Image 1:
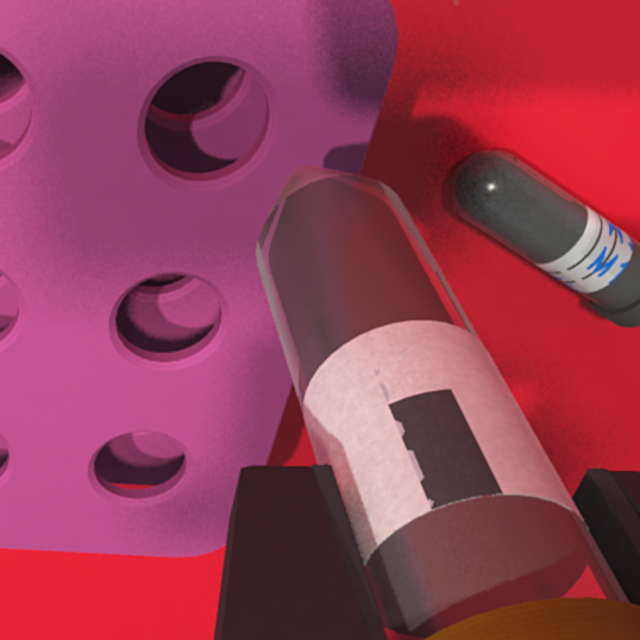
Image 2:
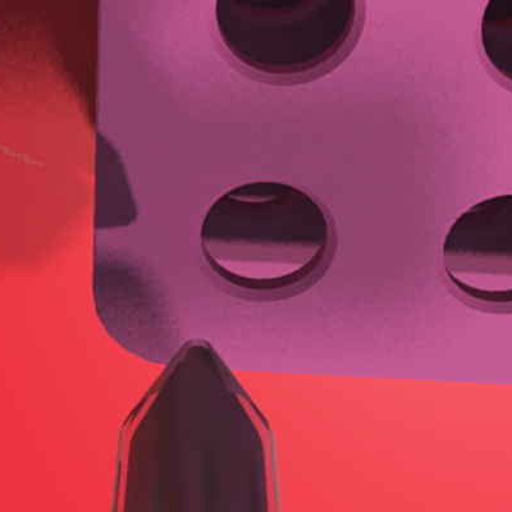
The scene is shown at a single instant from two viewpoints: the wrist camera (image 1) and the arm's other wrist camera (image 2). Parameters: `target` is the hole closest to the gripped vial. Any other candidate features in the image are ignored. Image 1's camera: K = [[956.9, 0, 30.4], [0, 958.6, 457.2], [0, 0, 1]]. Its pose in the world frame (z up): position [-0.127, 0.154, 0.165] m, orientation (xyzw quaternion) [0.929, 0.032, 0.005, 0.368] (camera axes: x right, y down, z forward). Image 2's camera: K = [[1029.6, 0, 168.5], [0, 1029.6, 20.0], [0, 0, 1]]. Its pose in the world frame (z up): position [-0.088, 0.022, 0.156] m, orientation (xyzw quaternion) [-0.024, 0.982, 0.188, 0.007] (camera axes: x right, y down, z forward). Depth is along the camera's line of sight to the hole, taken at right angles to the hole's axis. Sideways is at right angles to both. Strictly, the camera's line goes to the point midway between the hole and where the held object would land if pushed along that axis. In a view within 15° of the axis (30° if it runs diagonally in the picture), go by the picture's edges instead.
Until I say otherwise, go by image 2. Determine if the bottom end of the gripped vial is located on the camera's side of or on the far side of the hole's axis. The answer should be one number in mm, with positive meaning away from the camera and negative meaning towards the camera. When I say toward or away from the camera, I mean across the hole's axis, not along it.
1.7
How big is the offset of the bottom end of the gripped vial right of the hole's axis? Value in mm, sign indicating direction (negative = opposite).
-9.0
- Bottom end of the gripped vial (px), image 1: (304, 180)
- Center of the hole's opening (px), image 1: (207, 127)
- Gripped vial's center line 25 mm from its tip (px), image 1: (355, 299)
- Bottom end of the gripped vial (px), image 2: (197, 352)
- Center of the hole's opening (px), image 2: (264, 241)
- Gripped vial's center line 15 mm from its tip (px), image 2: (196, 451)
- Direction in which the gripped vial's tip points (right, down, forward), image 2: [0.03, -0.37, 0.93]
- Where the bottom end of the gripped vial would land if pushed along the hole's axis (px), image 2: (197, 255)
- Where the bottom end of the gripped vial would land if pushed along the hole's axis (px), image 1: (276, 112)
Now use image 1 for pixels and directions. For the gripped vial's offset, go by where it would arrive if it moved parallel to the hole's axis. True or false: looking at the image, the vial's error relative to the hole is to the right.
True
